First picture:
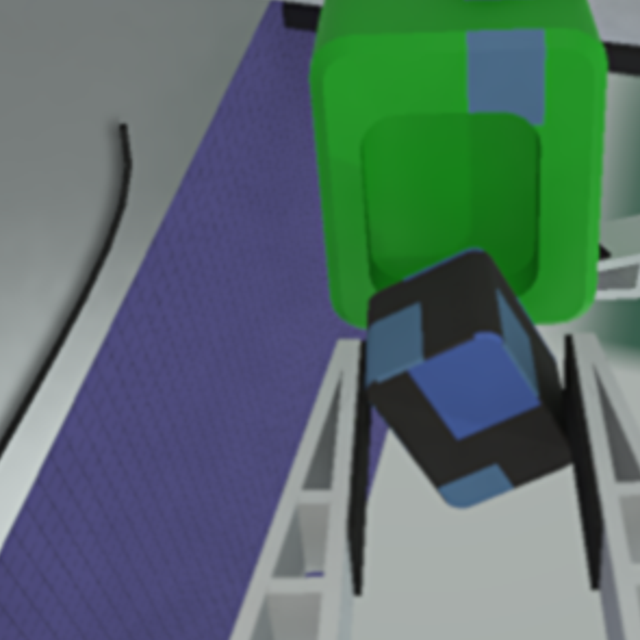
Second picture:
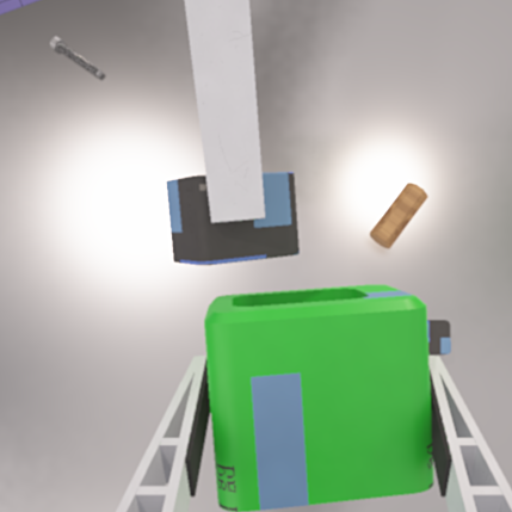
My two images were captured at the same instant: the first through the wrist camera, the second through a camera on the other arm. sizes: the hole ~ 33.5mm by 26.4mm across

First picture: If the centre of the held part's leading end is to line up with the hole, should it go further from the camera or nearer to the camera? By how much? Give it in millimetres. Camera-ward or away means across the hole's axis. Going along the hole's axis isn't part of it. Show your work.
The first picture: leading end at [464, 334], hole at [452, 212]
The second picture: leading end at [236, 258], hole at [298, 296]
Let g be the gap along the axis, d the offset away from the first picture's camera, and s the offset to the right in the first picture
s ≈ 1.0 mm
In the first picture it looks 18.3 mm out along the axis: 0.52 g + 0.85 d = 18.3
In the second picture it looks 10.4 mm out along the axis: 0.99 g - 0.01 d - 0.11 s = 10.4
Solving: g = 10.8 mm, d = 14.9 mm
Final answer: 14.9 mm nearer
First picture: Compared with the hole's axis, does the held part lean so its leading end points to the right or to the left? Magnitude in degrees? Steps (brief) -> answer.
Leading end at [464, 334]
20 mm back along its center line: [473, 425]
If it were straight, that would be at [468, 424]
The difference has a component of 4.8 px to the right
At about 7.41 px/mm, that's 4.8 / 7.41 = 0.6 mm
Its back end leans asin(0.6 / 20) = 2° that way, so its leading end points to the left
Final answer: 2° left
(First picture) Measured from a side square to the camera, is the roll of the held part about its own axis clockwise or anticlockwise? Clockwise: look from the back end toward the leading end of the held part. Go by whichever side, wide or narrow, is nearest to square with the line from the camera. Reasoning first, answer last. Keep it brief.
Across its leading end, its midline runs from [405, 361] to [524, 307]
Square to the camera, that would run from [397, 341] to [530, 328]
So it's rolled about 23° anticlockwise
Final answer: anticlockwise
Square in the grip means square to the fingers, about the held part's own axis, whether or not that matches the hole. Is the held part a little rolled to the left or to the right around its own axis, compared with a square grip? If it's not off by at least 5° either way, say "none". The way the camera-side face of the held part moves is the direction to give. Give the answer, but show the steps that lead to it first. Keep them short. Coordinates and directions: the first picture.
Across its leading end, its midline runs from [405, 361] to [524, 307]
Square in the fingers, that would run from [396, 337] to [531, 331]
So it's rolled about 27° to the left
Final answer: left
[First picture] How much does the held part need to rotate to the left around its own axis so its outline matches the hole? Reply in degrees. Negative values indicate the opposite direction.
-27
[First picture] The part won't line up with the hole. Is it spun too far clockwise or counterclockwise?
It's spun 27° too far counterclockwise.
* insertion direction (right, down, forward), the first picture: [0.00, -0.52, 0.86]
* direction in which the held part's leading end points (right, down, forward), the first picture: [-0.03, -0.52, 0.85]
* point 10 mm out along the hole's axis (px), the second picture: [295, 257]
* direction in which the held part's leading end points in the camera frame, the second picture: [0.07, 0.99, 0.13]
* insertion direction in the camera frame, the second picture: [0.06, 0.99, 0.10]
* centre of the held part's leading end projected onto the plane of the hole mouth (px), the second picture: [239, 301]
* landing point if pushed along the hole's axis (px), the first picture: [462, 293]
